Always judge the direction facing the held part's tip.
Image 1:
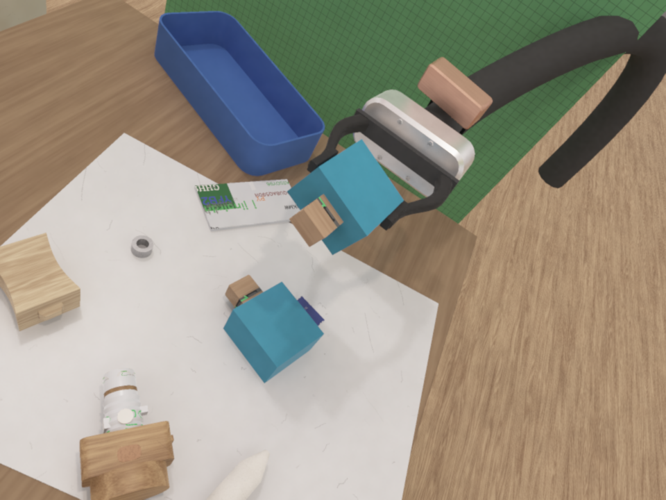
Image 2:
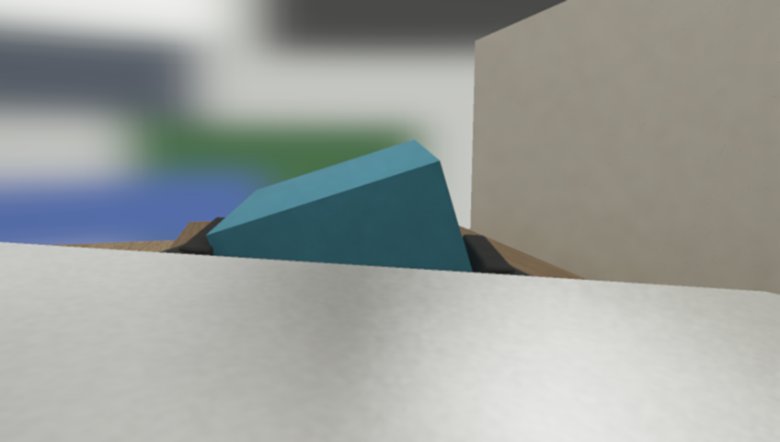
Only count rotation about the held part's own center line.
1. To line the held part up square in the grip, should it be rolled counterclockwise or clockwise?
counterclockwise
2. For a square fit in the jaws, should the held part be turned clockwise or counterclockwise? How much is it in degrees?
22° counterclockwise
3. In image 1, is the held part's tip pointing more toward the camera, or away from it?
toward
